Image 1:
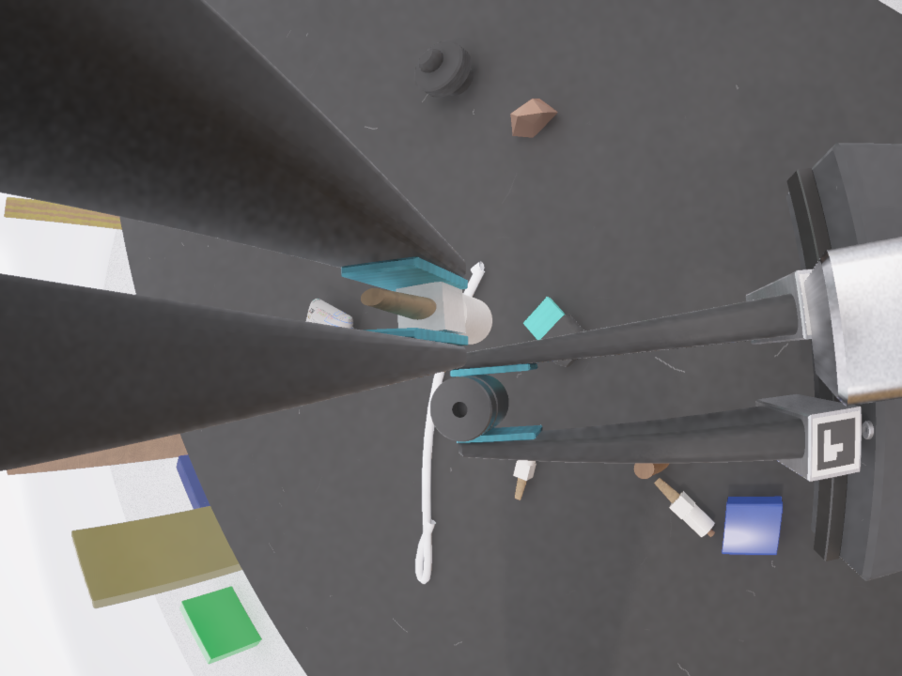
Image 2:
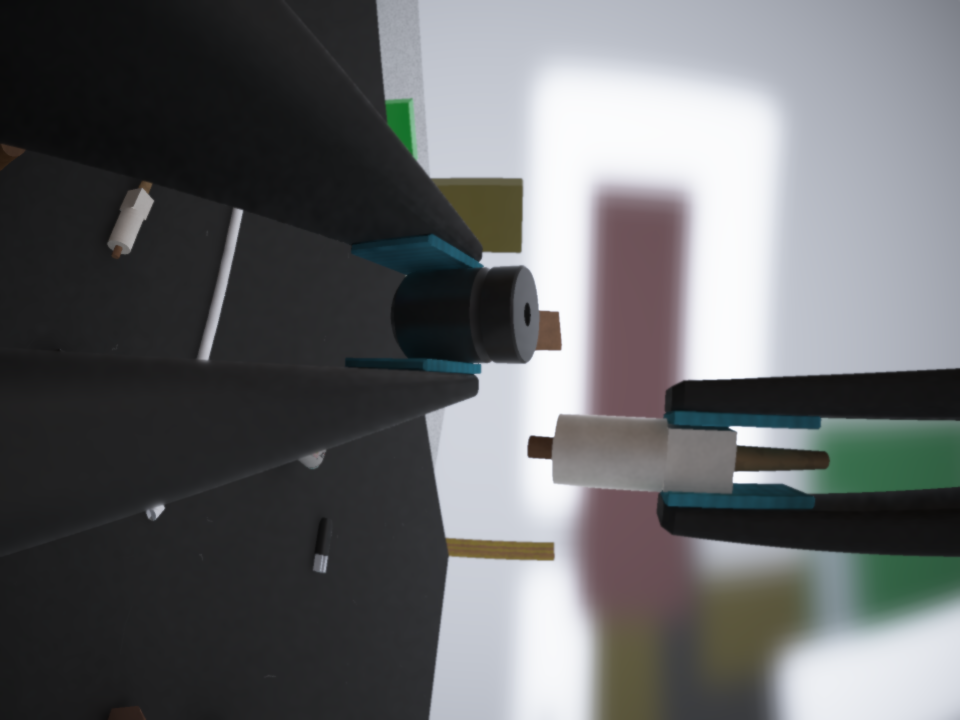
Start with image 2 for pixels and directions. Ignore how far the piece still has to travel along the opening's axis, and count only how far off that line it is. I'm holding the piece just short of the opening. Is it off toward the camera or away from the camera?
It's off toward the camera.

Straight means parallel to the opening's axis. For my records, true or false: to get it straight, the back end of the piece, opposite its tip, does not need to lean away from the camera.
True

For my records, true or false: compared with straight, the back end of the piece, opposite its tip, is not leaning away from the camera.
False

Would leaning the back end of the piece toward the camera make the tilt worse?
No

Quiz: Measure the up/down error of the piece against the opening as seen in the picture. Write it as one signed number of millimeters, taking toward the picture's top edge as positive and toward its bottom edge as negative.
-22.3 mm

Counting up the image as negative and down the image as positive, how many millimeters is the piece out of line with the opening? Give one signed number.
+22.3 mm
